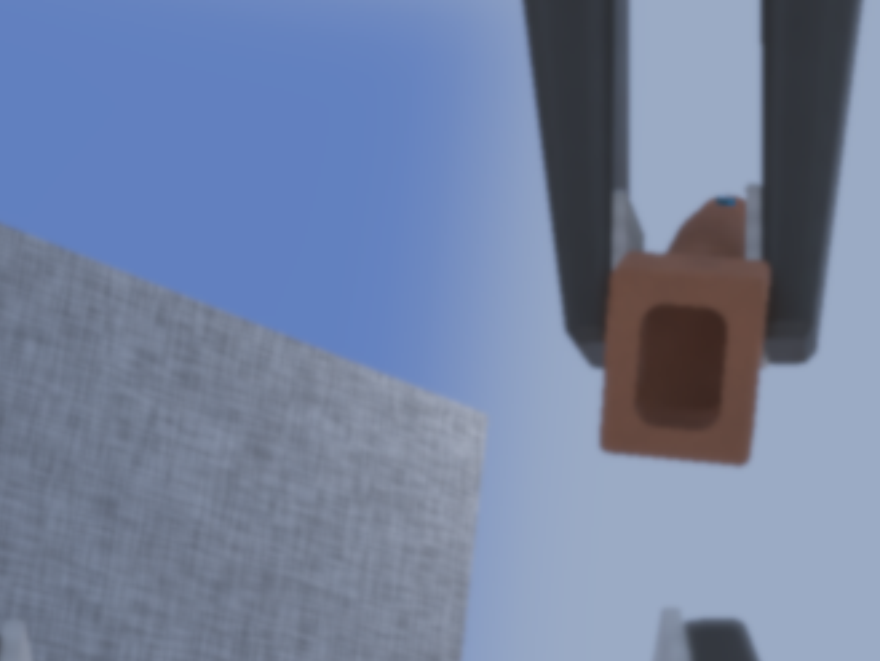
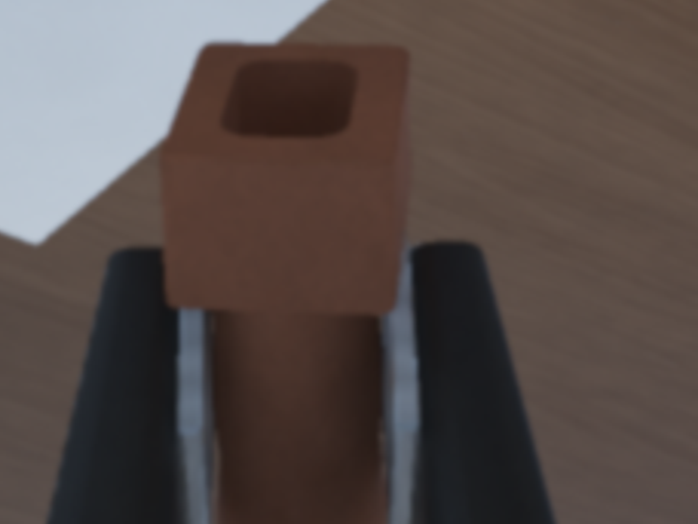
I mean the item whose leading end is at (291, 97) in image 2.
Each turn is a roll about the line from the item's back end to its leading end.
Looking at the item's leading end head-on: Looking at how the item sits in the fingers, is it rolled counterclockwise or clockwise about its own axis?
Clockwise

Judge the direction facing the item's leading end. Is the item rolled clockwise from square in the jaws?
Yes

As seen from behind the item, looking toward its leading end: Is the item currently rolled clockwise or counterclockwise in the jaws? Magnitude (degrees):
Counterclockwise, 7 degrees
